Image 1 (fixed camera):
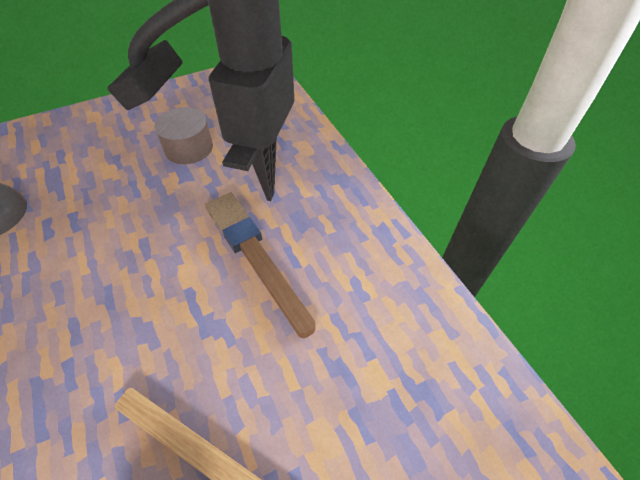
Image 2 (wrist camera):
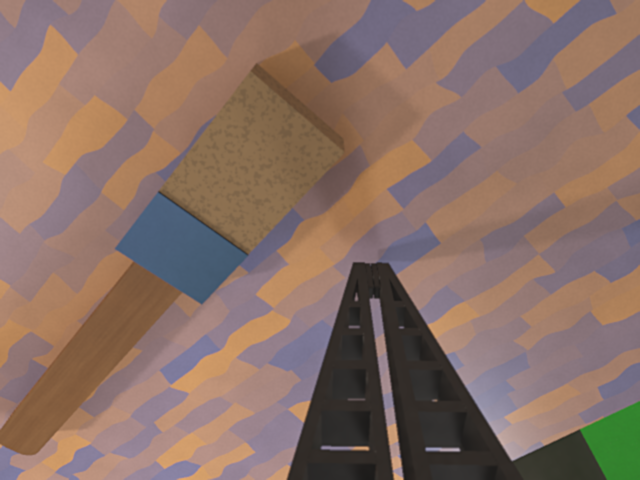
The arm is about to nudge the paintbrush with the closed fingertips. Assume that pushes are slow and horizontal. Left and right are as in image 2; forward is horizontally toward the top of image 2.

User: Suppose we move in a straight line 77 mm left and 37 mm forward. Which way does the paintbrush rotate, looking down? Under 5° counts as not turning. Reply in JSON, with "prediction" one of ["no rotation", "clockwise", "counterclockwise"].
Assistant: {"prediction": "counterclockwise"}
